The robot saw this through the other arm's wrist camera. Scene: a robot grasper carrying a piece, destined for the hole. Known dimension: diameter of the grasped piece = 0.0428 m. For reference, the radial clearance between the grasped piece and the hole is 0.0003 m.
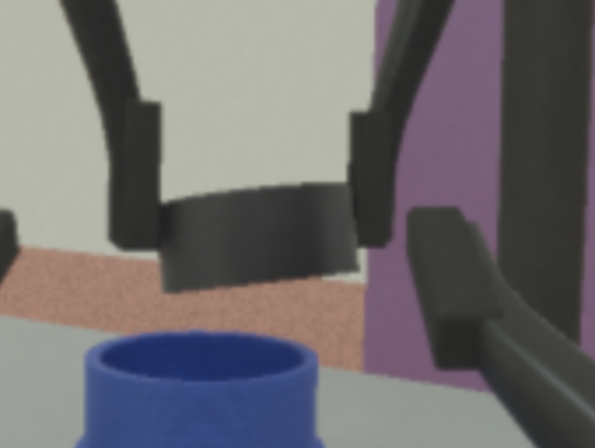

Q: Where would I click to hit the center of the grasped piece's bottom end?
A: [261, 283]

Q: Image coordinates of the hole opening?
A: [203, 353]

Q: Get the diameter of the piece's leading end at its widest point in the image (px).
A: 200

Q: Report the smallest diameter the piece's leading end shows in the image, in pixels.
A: 3

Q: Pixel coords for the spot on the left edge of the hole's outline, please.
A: [100, 352]

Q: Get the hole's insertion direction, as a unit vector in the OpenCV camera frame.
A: [-0.03, 1.00, 0.08]

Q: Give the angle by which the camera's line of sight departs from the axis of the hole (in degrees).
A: 77

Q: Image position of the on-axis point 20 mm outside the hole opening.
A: [205, 261]

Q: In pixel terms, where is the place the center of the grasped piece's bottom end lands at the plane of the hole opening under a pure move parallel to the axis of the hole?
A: [259, 353]

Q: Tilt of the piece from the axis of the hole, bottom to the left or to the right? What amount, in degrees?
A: 8 degrees right

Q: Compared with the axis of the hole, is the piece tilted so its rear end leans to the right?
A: no

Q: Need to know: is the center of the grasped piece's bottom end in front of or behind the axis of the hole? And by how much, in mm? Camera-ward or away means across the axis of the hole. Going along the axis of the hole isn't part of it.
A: Can't tell exactly from this view: somewhere between 4.0 mm in front and 10.0 mm behind. I'd look again from closer, or from another side.

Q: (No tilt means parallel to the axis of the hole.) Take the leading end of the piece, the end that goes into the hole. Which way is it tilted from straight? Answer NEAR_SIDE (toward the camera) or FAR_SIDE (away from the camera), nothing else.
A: NEAR_SIDE

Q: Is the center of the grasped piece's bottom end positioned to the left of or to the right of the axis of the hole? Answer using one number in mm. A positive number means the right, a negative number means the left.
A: +12.2
